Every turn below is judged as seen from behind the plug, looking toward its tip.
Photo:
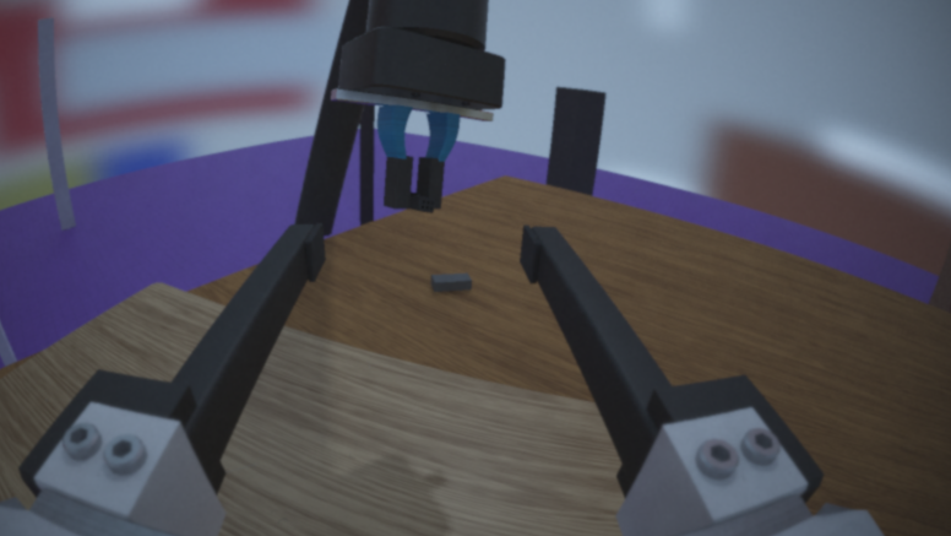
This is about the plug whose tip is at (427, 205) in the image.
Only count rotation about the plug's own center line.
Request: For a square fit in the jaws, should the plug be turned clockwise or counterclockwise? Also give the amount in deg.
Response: 8° clockwise

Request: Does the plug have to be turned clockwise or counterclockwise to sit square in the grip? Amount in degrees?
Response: 8° clockwise
